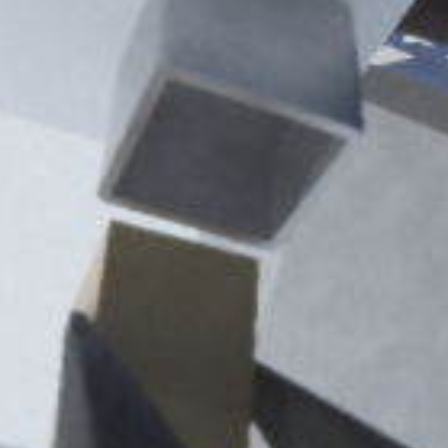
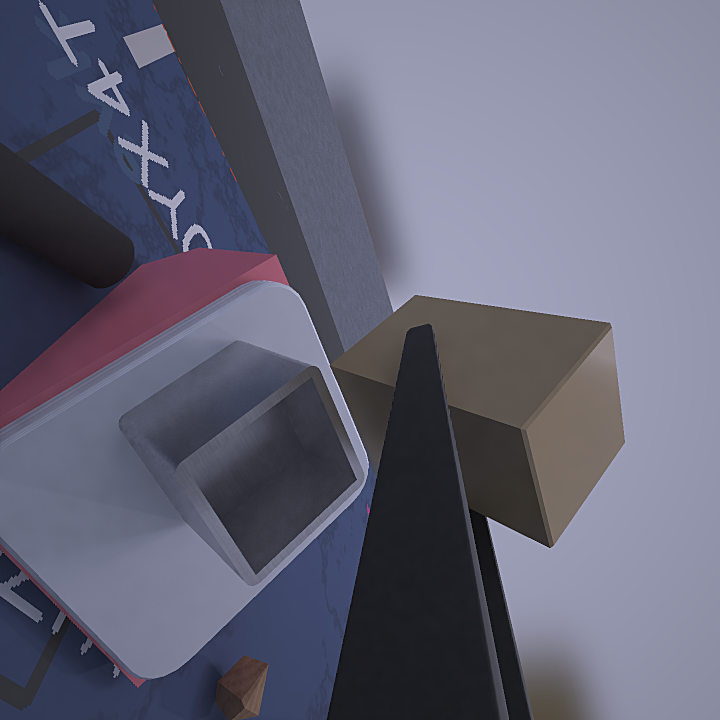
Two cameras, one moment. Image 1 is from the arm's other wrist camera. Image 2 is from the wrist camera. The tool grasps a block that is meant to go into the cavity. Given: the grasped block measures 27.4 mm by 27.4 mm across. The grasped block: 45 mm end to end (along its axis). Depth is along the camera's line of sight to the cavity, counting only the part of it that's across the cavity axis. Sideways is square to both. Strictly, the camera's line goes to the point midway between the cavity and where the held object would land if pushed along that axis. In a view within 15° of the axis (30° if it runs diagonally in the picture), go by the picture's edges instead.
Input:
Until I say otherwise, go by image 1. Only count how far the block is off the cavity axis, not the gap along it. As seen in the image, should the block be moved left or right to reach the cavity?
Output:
Right
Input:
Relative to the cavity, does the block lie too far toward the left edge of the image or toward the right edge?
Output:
It lies too far toward the left edge.
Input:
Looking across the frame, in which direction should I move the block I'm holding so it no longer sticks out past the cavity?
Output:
To the right.
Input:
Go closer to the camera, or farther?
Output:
Closer.
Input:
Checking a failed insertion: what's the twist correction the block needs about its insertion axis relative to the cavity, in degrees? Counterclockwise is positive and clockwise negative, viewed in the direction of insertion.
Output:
-2°
